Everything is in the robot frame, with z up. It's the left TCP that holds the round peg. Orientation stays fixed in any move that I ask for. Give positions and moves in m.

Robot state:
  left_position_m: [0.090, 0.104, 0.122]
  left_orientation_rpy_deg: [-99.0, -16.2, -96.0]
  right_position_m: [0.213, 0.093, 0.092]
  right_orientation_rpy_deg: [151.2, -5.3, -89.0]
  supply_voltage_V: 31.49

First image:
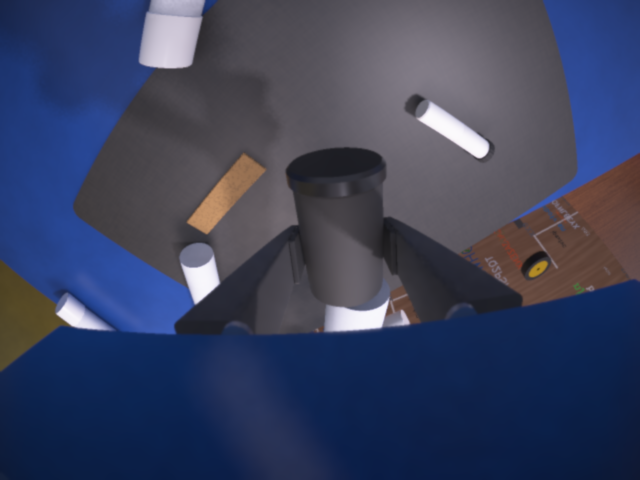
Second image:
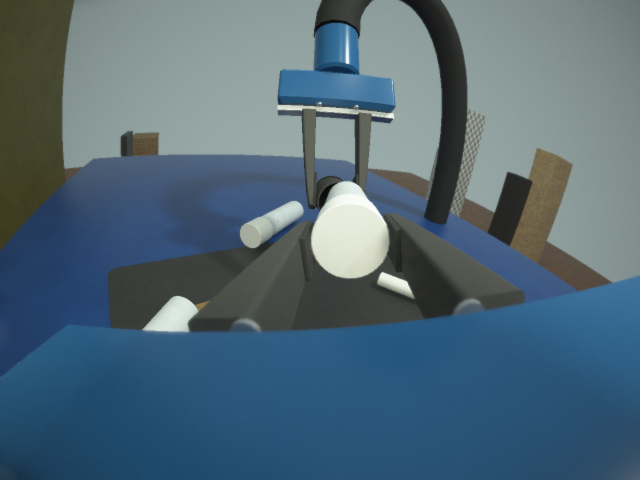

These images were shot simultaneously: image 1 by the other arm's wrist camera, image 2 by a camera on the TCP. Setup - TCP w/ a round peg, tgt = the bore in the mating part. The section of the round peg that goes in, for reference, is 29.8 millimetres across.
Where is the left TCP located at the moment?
[0.090, 0.104, 0.122]
